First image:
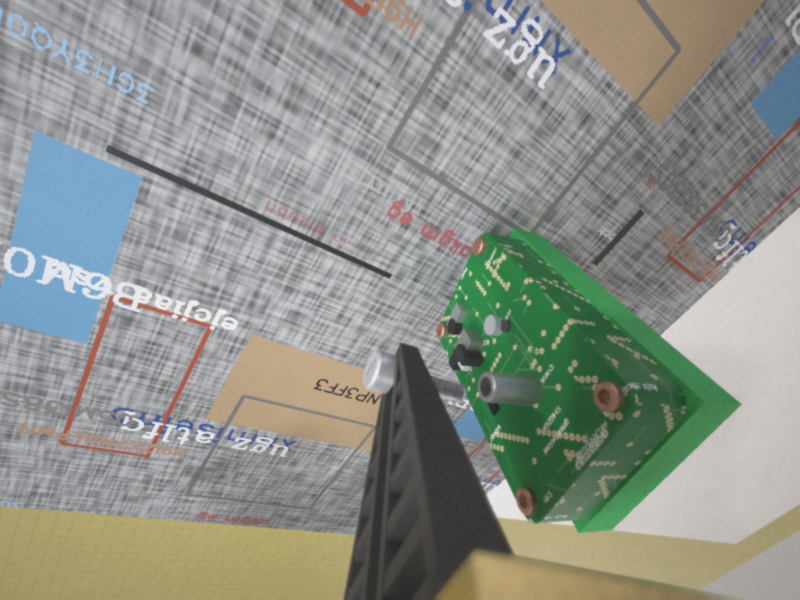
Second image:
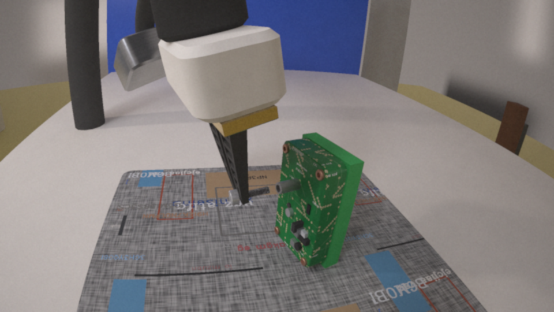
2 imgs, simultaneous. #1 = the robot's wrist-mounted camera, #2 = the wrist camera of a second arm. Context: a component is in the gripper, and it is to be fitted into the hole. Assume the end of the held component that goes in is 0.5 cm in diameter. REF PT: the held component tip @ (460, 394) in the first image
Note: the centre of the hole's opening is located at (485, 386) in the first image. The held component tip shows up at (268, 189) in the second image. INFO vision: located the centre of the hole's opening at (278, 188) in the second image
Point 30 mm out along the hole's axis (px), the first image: (377, 379)
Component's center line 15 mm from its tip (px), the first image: (408, 379)
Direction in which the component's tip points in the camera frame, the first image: [0.89, 0.32, 0.33]
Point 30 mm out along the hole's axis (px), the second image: (235, 198)
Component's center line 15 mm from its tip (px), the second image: (246, 194)
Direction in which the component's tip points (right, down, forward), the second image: [0.94, -0.18, 0.30]
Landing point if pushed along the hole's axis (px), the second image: (279, 187)
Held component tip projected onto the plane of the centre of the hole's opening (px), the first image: (486, 395)

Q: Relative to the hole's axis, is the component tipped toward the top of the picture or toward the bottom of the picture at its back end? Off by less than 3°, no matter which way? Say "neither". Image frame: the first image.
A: Up

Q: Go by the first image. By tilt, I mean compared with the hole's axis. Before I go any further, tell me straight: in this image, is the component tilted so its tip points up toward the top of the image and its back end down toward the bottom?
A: No

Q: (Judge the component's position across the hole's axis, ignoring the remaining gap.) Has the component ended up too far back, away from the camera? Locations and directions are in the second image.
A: No

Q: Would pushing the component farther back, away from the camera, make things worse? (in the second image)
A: No
